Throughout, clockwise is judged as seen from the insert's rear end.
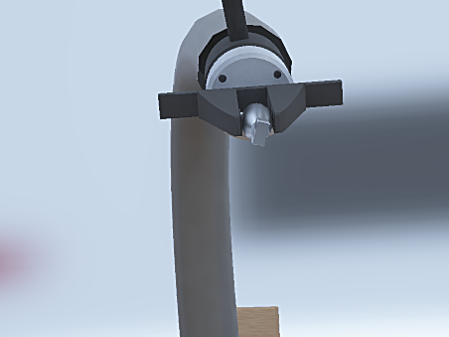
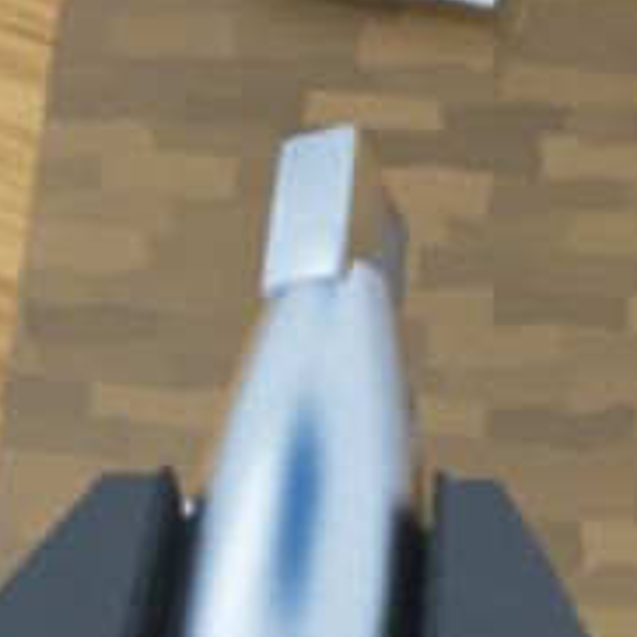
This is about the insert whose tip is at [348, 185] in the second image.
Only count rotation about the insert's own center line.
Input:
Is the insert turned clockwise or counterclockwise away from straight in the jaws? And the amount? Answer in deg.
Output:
18° counterclockwise
